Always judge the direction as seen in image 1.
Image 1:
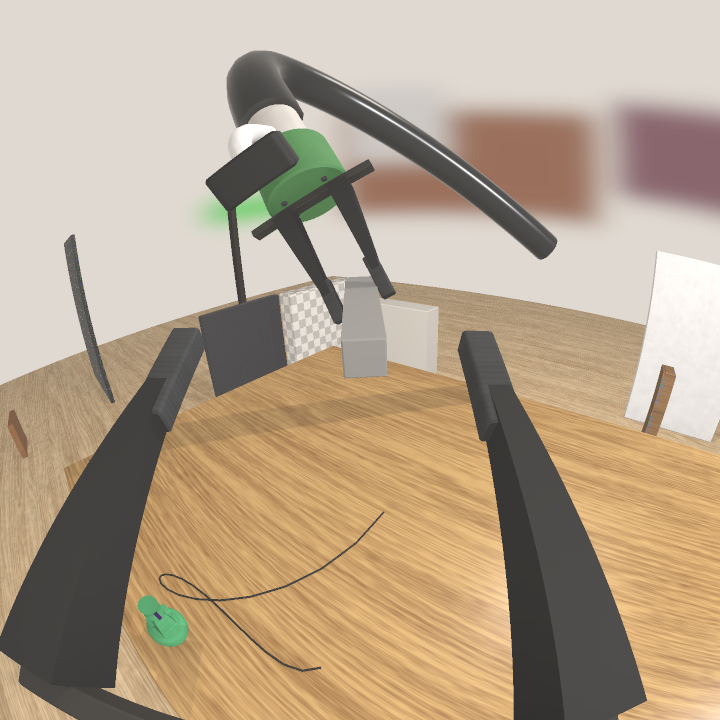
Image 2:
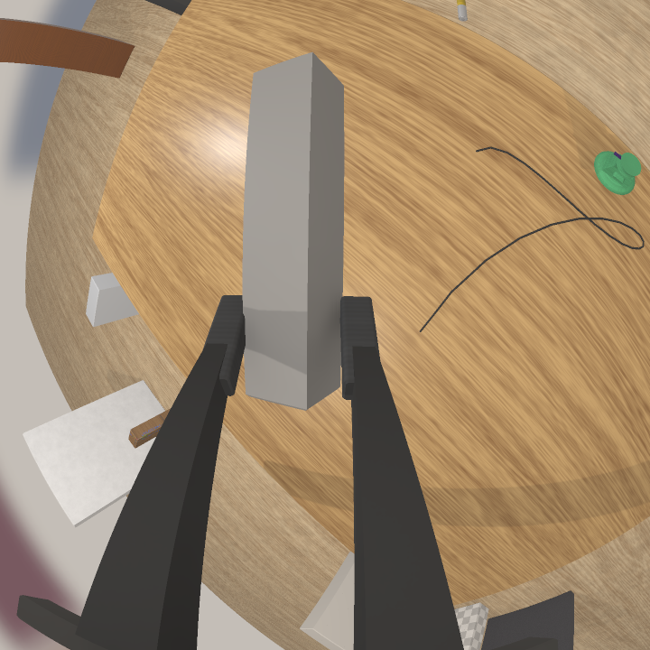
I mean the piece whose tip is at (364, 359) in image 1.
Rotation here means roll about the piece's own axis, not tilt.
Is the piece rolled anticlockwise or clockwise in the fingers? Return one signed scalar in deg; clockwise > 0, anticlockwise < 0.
27
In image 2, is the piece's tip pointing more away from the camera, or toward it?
Away
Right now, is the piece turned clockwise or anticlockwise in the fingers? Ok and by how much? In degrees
Clockwise, 27°
